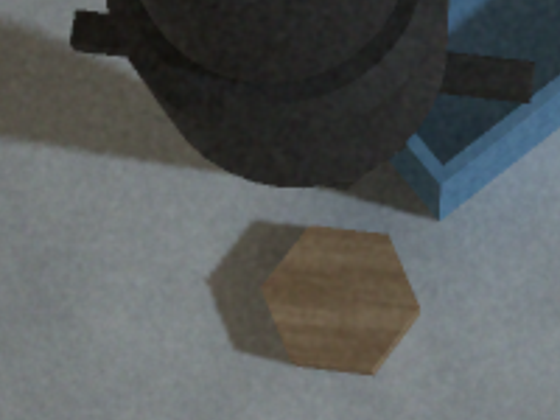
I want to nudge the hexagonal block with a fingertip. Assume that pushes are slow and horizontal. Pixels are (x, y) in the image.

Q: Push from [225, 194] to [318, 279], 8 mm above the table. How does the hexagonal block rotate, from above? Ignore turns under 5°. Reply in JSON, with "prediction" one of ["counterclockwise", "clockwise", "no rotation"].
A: {"prediction": "no rotation"}
